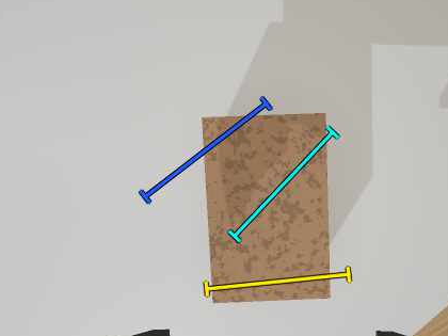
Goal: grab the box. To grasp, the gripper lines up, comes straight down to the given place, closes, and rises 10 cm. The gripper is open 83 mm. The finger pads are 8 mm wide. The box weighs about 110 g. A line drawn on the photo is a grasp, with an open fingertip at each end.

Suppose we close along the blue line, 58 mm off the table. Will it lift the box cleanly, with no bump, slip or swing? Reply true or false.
false
